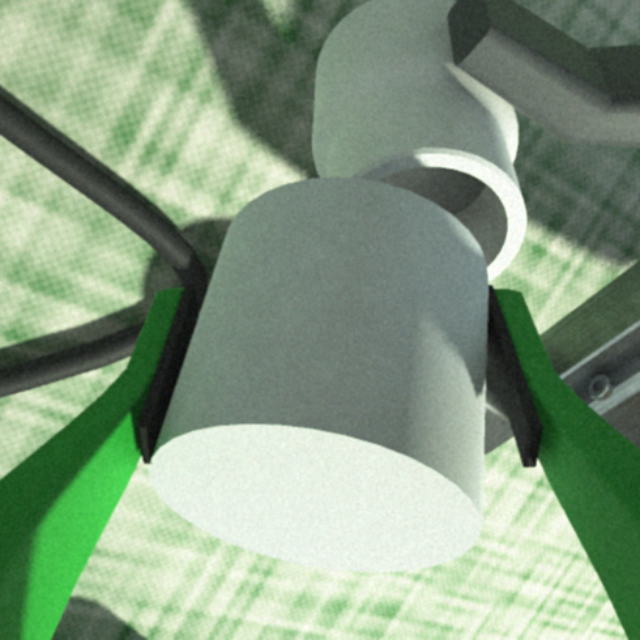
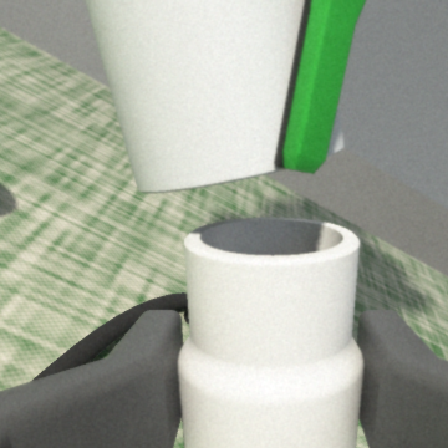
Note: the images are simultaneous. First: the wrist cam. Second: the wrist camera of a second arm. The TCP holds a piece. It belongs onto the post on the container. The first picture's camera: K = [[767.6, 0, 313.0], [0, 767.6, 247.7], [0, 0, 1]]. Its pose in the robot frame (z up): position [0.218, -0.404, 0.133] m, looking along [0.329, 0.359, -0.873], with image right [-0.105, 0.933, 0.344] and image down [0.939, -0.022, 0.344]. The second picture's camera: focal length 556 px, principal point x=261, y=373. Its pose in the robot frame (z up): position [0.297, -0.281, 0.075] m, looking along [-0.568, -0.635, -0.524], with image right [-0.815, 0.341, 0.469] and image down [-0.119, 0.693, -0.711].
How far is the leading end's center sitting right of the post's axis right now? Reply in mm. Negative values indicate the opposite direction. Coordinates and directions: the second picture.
-5.0
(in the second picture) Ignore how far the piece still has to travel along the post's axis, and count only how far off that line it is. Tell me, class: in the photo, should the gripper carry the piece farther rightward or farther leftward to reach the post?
It should carry it farther rightward.
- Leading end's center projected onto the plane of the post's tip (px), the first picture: x=352, y=228
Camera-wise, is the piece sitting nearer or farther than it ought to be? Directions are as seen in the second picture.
farther
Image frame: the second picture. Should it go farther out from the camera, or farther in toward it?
Farther in toward the camera, 8.6 mm.
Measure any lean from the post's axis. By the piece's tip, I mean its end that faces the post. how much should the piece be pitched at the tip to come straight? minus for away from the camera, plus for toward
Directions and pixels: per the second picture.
-2°
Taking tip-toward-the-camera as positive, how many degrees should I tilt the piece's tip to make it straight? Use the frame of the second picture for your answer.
-2 degrees
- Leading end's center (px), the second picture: x=240, y=168
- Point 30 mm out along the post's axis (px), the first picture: x=446, y=412
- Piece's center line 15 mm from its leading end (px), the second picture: x=220, y=66
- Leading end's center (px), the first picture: x=353, y=272
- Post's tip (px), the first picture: x=424, y=233
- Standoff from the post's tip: 8.9 mm
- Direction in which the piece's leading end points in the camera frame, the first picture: [0.17, -0.74, 0.65]
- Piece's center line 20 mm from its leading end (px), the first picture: x=329, y=409
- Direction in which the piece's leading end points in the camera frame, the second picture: [0.19, 0.88, 0.43]
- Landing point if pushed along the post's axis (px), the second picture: x=241, y=223
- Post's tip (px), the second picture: x=271, y=235
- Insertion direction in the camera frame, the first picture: [0.03, -0.66, 0.75]
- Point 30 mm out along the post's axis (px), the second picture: x=273, y=9
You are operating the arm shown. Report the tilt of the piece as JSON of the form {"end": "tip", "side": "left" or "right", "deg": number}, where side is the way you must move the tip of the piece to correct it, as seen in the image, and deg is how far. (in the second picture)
{"end": "tip", "side": "left", "deg": 11}
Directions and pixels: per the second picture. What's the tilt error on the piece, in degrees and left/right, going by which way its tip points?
11° right
